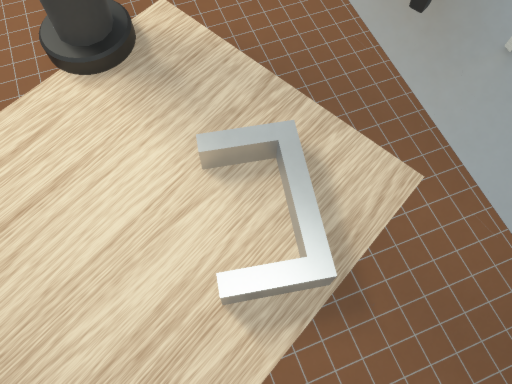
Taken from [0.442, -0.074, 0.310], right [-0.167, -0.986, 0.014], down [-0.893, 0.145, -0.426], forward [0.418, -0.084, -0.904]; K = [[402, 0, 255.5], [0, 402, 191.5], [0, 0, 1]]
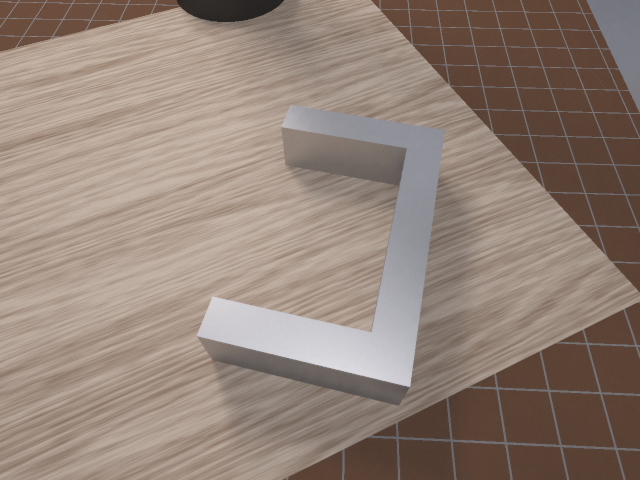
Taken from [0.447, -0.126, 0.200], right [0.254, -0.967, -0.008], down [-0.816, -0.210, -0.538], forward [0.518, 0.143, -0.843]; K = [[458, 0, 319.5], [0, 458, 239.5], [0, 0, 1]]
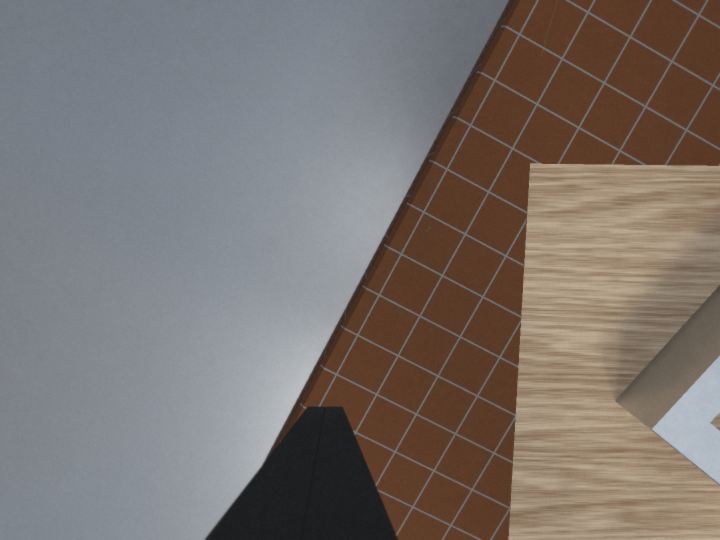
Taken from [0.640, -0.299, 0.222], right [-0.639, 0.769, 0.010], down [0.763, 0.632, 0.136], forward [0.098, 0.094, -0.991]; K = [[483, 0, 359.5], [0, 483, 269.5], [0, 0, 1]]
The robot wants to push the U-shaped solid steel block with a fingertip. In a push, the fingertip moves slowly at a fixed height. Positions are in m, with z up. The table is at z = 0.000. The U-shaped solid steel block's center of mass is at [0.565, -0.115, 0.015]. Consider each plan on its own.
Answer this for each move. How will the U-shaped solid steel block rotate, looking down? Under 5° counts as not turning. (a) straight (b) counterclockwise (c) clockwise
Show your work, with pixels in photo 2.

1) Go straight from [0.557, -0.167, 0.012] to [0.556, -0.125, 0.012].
Center of mass: [362, 241]
Path: [470, 282] to [380, 263]
Looking along the push, its line passes 0.009 m left of the center of mass.
Pushing on the left turns it clockwise.
Answer: c

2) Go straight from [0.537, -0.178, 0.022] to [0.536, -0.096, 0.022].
Center of mass: [362, 241]
Path: [499, 318] to [307, 277]
Looking along the push, its line passes 0.029 m left of the center of mass.
Pushing on the left turns it clockwise.
Answer: c

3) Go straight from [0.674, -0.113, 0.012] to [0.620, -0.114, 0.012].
Center of mass: [362, 241]
Path: [396, 94] to [381, 160]
The line of the push goes through the center of mass.
That leaves almost no lever to turn it.
Answer: a

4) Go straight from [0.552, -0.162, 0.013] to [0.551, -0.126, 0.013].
Center of mass: [362, 241]
Path: [460, 289] to [380, 272]
Looking along the push, its line passes 0.014 m left of the center of mass.
Pushing on the left turns it clockwise.
Answer: c

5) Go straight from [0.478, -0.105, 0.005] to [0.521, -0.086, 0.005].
Center of mass: [362, 241]
Path: [293, 425] to [279, 317]
Looking along the push, its line passes 0.044 m left of the center of mass.
Pushing on the left turns it clockwise.
Answer: c

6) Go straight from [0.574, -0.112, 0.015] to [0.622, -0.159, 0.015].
Center of mass: [362, 241]
Path: [360, 224] to [468, 170]
Looking along the push, its line passes 0.009 m left of the center of mass.
Pushing on the left turns it clockwise.
Answer: c
